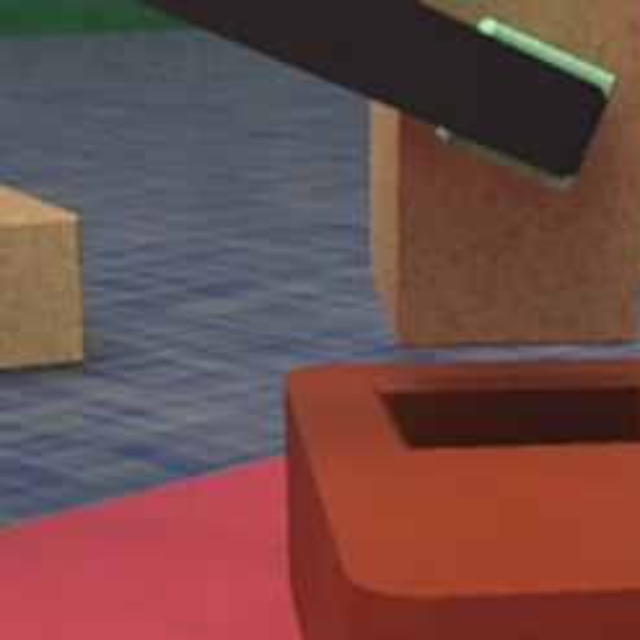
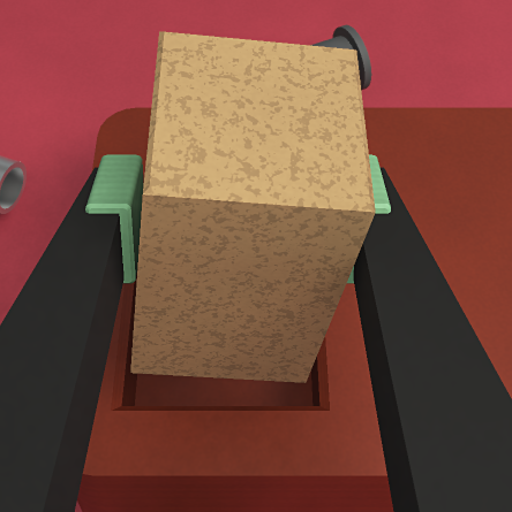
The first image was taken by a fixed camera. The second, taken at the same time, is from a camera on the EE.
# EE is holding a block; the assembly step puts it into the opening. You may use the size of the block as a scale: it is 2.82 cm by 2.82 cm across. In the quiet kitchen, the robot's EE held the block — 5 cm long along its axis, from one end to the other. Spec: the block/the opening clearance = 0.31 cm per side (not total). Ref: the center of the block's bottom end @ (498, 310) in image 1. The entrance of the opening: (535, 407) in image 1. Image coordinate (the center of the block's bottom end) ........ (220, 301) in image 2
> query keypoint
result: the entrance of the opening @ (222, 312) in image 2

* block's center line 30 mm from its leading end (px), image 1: (506, 61)
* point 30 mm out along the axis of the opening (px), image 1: (538, 162)
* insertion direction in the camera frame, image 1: [-0.03, 0.94, 0.33]
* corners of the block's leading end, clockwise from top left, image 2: (148, 230), (294, 241), (300, 380), (135, 370)
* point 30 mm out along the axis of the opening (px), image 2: (218, 220)
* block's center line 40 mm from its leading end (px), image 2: (250, 157)
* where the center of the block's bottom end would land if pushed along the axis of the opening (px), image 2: (222, 335)
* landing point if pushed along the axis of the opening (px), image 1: (498, 408)

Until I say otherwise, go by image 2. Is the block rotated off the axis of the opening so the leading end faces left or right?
left

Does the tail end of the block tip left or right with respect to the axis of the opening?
right

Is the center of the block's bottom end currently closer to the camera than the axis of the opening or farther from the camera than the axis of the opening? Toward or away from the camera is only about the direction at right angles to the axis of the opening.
closer

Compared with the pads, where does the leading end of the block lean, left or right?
left

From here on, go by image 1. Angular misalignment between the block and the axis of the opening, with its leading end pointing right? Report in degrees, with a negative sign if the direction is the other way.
-1.4
